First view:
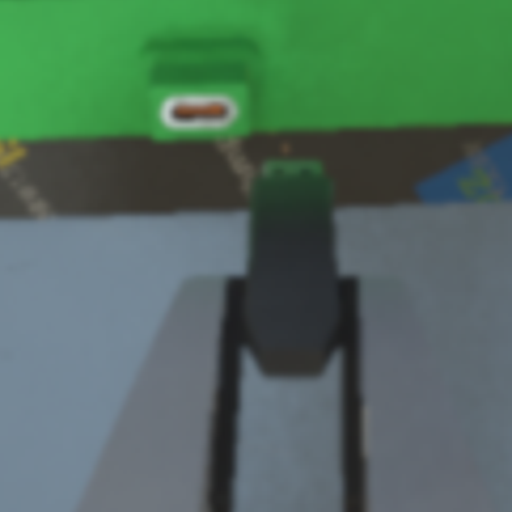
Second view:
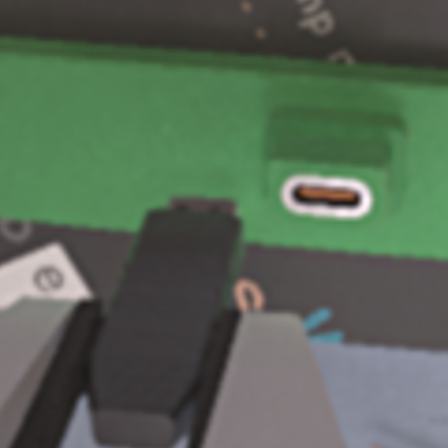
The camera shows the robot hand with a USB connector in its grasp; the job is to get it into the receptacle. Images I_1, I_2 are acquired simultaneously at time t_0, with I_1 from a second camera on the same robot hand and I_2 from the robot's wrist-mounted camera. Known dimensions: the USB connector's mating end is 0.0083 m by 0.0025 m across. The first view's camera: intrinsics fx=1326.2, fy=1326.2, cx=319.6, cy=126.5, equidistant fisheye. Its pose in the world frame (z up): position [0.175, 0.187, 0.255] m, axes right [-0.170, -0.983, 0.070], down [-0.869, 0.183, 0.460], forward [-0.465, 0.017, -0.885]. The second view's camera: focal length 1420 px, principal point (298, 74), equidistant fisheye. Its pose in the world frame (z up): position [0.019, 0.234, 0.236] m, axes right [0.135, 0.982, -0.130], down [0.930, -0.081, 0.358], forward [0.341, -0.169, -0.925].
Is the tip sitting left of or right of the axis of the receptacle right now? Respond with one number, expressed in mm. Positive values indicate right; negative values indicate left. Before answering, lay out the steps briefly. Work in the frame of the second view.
Tip at (203, 205), receptacle at (326, 196)
Gap along the axis ≈ 11.6 mm
Pushed straight in, it lands at (221, 163)
Its miss has a component of 110.2 px left
Scale that way ≈ 8.38 px/mm
Offset = 110.2 / 8.38 = 13.2 mm
Final answer: -13.2
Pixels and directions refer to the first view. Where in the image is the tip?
(292, 167)
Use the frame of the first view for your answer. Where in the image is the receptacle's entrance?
(199, 112)
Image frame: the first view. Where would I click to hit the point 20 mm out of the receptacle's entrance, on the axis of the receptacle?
(197, 180)
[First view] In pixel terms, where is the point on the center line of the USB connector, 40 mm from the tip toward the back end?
(292, 343)
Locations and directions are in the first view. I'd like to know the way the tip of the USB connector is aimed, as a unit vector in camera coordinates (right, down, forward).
[-0.02, -0.46, 0.89]
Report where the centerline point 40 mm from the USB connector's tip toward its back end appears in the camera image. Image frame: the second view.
(140, 406)
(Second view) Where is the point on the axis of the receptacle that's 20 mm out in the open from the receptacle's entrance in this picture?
(305, 278)
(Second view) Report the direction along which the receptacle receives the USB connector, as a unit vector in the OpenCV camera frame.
[0.13, -0.36, 0.92]
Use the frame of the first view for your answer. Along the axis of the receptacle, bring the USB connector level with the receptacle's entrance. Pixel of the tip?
(287, 129)
